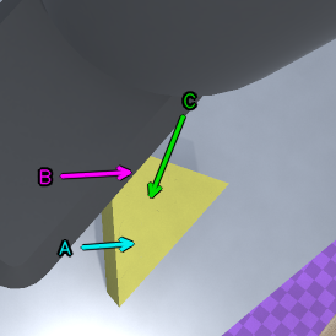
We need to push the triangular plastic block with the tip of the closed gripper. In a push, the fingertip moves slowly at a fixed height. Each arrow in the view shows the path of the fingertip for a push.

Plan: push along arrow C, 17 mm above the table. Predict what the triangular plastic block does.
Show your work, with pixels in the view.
The push goes from (183, 116) to (151, 195).
In the view, it goes mostly down.
The center of mass is at (142, 209).
The push's line passes through the center of mass.
Pushing down, through the center of mass, slides it with almost no turn.
Answer: It slides along with almost no turn.
